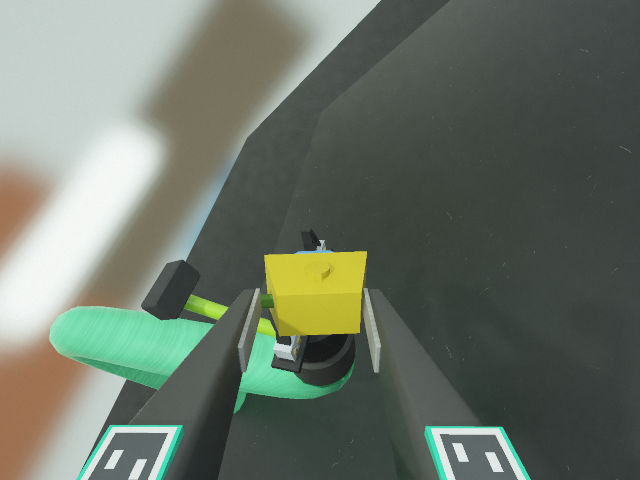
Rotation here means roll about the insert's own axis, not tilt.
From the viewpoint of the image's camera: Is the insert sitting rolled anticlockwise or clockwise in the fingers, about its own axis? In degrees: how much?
0°
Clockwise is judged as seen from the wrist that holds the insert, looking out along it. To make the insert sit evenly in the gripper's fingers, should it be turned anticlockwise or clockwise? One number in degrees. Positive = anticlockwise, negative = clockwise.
0
